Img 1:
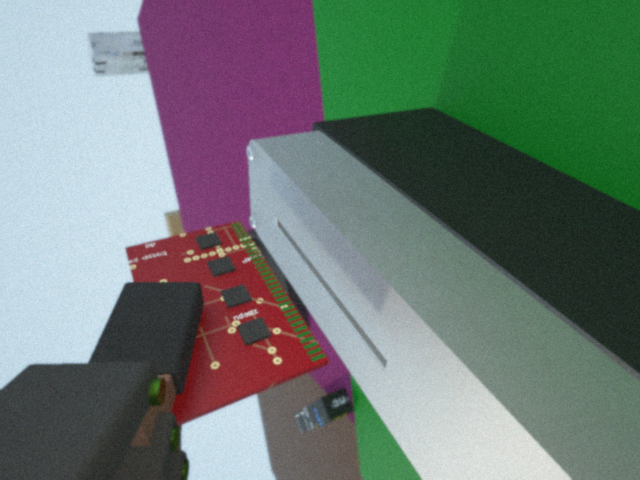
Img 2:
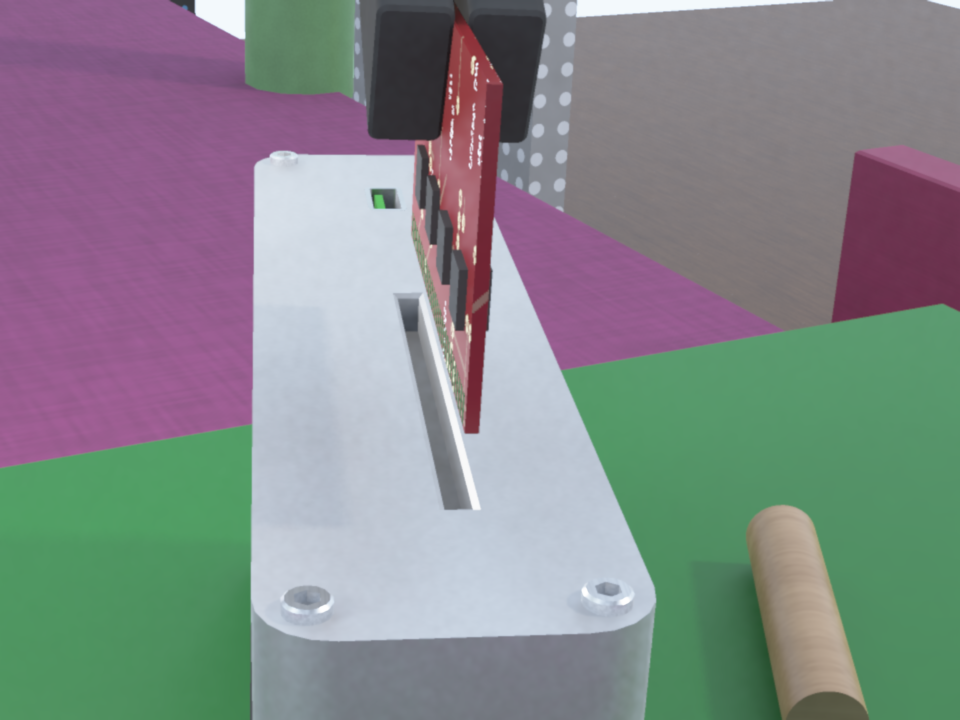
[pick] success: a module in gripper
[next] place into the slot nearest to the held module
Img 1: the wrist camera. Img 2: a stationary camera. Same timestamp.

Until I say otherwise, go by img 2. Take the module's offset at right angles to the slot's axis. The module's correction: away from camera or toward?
Away from the camera.
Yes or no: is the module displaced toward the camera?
Yes
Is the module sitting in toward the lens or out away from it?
in
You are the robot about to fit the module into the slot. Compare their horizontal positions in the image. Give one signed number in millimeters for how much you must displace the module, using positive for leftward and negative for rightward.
+0.9 mm
